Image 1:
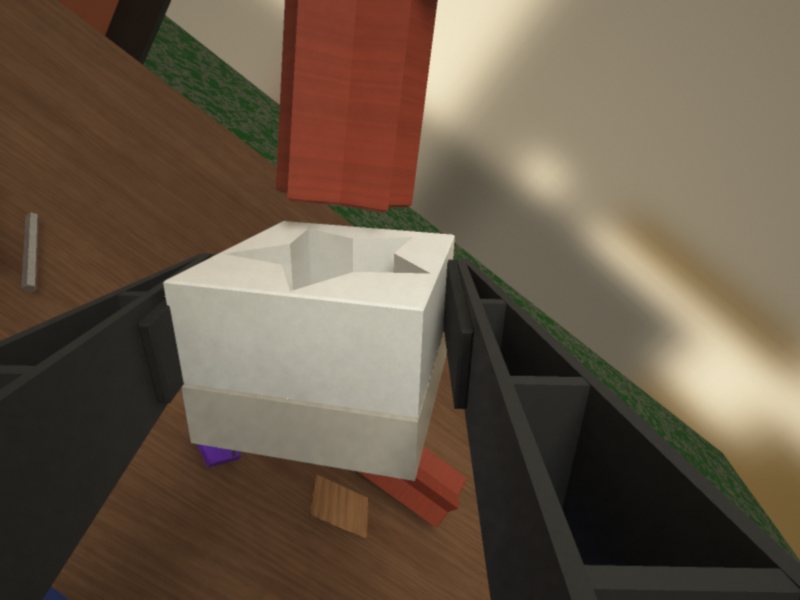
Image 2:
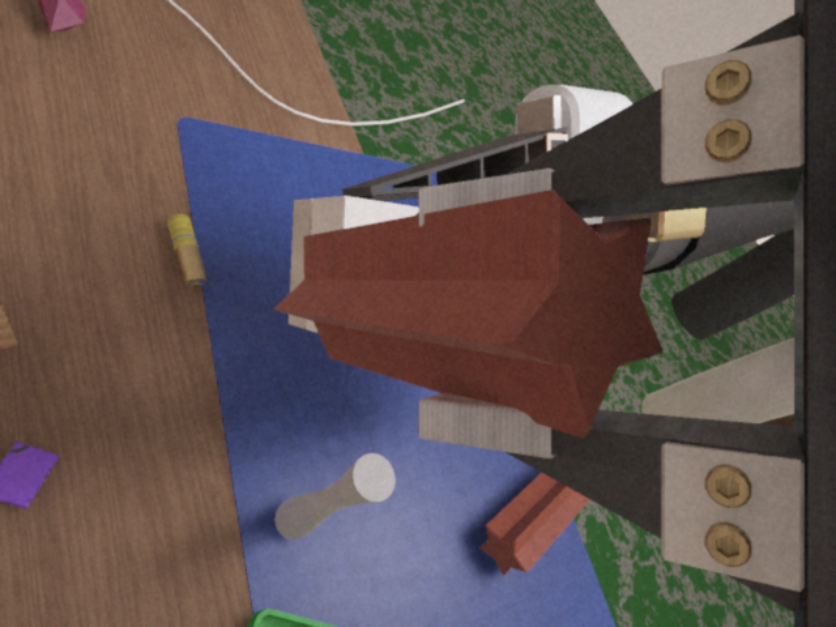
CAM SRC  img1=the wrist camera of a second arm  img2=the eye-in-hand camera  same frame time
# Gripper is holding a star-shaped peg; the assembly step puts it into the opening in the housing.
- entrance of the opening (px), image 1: (335, 253)
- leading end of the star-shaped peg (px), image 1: (342, 201)
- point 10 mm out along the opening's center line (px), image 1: (333, 206)
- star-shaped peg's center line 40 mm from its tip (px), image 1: (357, 37)
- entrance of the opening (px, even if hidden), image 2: (399, 271)
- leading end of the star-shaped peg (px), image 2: (334, 293)
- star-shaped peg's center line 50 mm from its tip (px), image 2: (422, 299)
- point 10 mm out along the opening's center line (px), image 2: (417, 273)
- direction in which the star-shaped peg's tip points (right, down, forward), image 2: [-0.55, -0.06, 0.84]
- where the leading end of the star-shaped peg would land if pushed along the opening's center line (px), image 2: (325, 292)
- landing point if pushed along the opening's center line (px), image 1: (343, 220)

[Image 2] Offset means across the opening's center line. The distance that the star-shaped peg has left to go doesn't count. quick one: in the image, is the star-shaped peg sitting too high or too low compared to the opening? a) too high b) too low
b

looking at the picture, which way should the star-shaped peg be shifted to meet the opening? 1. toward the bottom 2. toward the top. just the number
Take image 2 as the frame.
2

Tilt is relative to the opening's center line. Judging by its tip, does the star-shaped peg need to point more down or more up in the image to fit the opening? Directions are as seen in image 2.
up

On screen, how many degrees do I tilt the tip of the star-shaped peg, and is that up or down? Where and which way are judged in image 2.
3°, up

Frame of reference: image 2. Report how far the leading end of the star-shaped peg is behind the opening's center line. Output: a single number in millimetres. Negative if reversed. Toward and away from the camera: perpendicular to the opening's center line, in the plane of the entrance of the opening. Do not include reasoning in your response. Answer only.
-29

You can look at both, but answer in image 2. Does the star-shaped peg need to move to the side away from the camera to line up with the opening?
Yes

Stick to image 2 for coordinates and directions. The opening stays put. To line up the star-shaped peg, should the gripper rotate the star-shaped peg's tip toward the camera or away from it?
Rotate the tip 7° toward the camera.

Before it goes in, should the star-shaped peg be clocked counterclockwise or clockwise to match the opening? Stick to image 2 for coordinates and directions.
counterclockwise

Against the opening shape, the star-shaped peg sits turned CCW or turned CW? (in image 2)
CW

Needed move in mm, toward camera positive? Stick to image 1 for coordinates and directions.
30 mm
